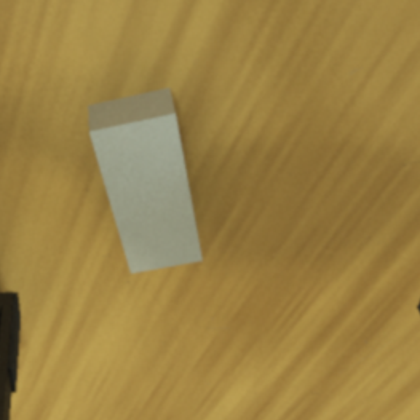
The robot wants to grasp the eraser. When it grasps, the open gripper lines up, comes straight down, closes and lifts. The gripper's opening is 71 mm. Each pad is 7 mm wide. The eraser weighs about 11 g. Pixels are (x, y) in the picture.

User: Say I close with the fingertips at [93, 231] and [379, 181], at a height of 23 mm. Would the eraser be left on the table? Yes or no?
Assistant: Yes
